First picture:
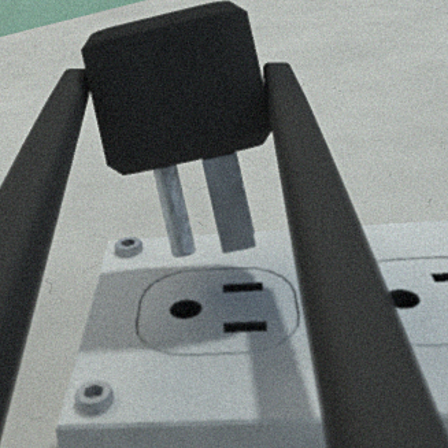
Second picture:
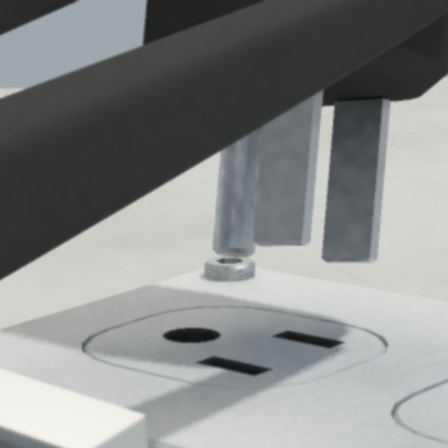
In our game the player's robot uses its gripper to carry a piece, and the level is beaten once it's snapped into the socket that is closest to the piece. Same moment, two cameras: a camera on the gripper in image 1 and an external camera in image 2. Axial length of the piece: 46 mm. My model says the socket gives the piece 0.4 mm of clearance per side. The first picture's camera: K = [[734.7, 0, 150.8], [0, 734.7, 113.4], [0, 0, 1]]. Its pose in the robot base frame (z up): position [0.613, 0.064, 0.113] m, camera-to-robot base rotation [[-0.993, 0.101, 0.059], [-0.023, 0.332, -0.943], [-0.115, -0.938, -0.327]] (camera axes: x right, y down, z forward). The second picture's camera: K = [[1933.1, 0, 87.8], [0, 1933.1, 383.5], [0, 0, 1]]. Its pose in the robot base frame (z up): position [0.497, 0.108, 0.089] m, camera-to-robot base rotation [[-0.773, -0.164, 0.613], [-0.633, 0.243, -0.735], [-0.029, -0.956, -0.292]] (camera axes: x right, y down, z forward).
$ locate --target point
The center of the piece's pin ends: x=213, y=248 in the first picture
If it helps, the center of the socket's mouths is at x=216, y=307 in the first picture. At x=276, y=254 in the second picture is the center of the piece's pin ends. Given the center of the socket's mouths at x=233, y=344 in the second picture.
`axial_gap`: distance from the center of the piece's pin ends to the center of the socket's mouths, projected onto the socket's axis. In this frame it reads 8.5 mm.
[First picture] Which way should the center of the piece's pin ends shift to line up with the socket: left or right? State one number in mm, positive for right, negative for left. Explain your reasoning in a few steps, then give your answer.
Tip at x=213, y=248, socket at x=216, y=307
Gap along the axis ≈ 8.5 mm
Pushed straight in, it lands at x=217, y=286
Its miss has a component of 3.0 px right
Scale that way ≈ 5.17 px/mm
Offset = 3.0 / 5.17 = 0.6 mm
Final answer: -0.6
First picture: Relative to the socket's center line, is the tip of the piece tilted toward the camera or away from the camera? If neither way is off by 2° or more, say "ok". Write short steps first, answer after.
If it were straight, the piece would be seen about 60° from end-on
It's seen about 80° from end-on
Its top leans 80 - 60 = 20° away from the camera, so its tip points toward the camera
Final answer: toward
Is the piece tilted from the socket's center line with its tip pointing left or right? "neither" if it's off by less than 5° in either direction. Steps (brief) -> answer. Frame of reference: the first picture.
Tip at x=213, y=248
30 mm back along its center line: x=179, y=98
If it were straight, that would be at x=199, y=103
The difference has a component of 19.6 px left
At about 5.32 px/mm, that's 19.6 / 5.32 = 3.7 mm
Its top leans asin(3.7 / 30) = 7° that way, so its tip points right
Final answer: right
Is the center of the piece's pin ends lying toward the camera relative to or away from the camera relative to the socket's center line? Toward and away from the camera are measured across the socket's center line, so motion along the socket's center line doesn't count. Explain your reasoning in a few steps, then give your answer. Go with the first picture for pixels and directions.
The first picture: tip at x=213, y=248, socket at x=216, y=307
The second picture: tip at x=276, y=254, socket at x=233, y=344
Let g be the gap along the axis, d the offset away from the first picture's camera, and s the offset to the right in the first picture
s ≈ 0.6 mm
In the first picture it looks 11.1 mm out along the axis: 0.83 g + 0.56 d = 11.1
In the second picture it looks 4.7 mm across the axis (right is positive): 0.58 d + 0.81 s = 4.7
Solving: g = 8.5 mm, d = 7.3 mm
Final answer: away
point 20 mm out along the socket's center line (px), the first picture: x=207, y=213
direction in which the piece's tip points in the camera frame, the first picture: [0.22, 0.98, -0.01]
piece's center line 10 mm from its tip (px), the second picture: x=284, y=163
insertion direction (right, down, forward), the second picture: [0.03, 0.96, 0.29]
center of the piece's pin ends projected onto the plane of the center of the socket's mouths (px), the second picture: x=276, y=330
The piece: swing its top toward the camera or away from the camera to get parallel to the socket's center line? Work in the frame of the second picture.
toward
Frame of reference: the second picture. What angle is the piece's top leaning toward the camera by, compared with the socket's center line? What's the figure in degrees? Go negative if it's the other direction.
-20
